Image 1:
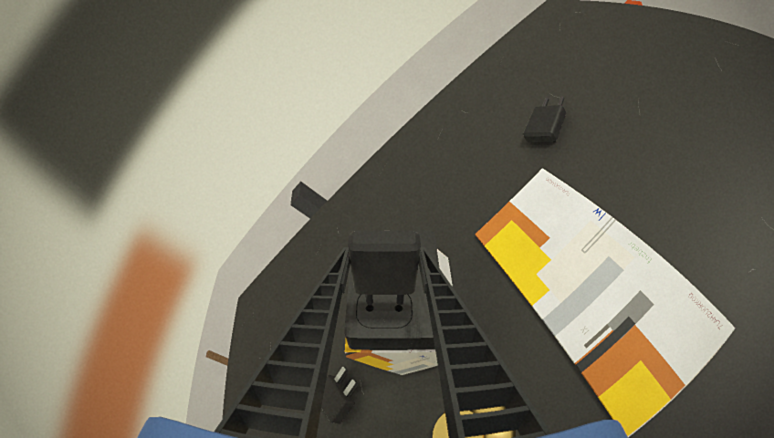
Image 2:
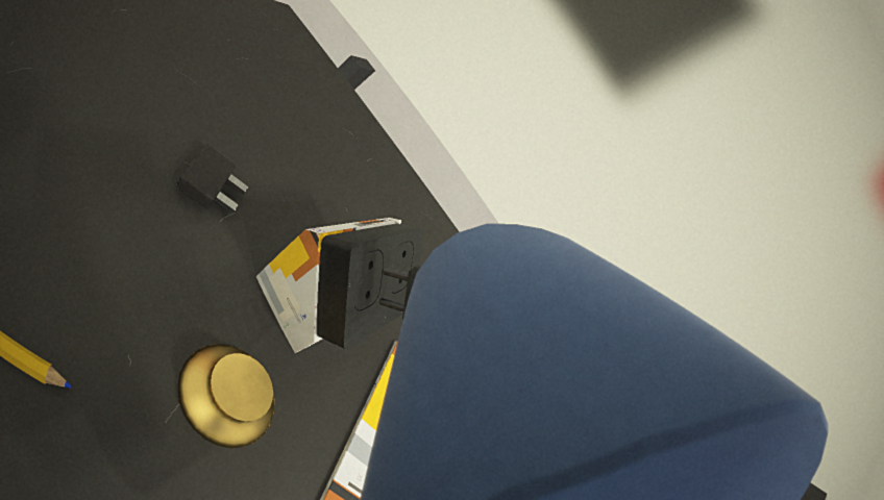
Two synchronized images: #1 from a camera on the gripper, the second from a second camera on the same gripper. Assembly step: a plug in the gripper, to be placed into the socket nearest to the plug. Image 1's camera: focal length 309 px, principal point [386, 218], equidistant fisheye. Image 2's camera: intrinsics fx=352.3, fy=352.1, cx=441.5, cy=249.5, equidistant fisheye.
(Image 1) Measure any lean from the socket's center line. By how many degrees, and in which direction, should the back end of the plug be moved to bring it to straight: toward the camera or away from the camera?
2°, toward the camera
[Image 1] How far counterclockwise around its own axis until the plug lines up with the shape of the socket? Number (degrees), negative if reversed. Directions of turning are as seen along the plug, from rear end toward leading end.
0
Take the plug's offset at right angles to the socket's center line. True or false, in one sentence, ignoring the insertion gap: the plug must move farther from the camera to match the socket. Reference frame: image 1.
True, it must move farther from the camera.
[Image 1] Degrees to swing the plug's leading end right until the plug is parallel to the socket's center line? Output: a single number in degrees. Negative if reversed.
0
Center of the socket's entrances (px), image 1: [384, 308]
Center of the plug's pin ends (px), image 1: [384, 302]
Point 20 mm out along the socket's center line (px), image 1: [384, 292]
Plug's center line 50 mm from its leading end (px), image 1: [384, 250]
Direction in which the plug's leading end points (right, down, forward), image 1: [0.00, 0.73, 0.68]
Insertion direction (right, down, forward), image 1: [0.00, 0.71, 0.71]
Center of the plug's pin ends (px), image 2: [382, 286]
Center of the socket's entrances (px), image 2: [369, 280]
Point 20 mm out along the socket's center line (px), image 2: [398, 289]
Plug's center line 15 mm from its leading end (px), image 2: [405, 292]
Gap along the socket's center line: 1.01 cm
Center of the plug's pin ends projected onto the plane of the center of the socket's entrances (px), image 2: [367, 281]
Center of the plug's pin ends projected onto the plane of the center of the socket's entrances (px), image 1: [384, 310]
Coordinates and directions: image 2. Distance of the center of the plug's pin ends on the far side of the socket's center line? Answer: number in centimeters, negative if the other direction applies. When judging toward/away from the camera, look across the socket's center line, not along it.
-0.10
